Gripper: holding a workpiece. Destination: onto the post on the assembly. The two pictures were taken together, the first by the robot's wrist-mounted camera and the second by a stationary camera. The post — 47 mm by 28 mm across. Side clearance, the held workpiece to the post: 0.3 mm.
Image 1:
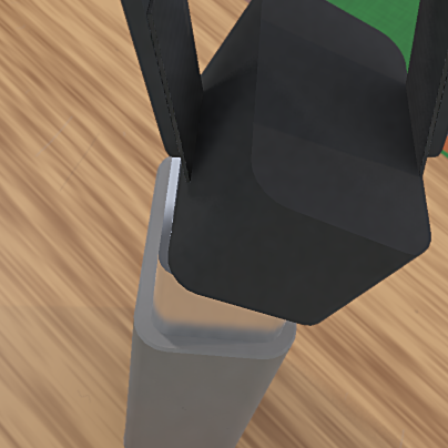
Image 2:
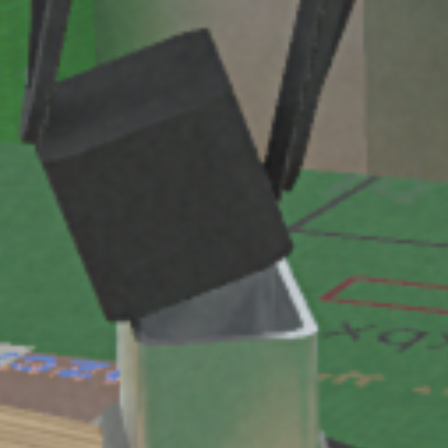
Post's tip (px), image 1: (240, 180)
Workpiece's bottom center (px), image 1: (257, 190)
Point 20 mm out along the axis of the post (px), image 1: (258, 111)
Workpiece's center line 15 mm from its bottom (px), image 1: (300, 146)
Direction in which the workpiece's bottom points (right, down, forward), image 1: [-0.54, 0.52, 0.66]
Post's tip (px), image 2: (212, 298)
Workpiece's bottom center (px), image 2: (190, 249)
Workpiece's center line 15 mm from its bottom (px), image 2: (156, 164)
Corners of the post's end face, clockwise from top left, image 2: (112, 263), (281, 252), (320, 336), (136, 347)
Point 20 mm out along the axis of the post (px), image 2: (207, 175)
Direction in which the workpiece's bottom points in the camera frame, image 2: [0.34, 0.87, 0.35]
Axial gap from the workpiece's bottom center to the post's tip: 0.006 m
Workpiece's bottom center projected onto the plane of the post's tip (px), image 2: (191, 286)
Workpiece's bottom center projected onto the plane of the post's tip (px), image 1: (252, 209)

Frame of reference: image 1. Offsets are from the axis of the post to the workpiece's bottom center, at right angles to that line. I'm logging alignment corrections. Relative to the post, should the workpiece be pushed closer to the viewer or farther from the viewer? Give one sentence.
It should be pushed farther from the viewer.

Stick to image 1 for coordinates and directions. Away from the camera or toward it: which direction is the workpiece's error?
Toward the camera.

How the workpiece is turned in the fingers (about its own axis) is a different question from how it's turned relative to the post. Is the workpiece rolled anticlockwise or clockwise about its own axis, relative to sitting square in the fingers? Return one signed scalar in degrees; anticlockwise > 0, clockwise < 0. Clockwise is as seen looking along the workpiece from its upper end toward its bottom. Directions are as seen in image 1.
-0.1

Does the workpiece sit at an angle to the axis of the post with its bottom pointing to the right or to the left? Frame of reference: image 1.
Left

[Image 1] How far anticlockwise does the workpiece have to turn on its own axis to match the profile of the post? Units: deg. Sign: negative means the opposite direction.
+1.2
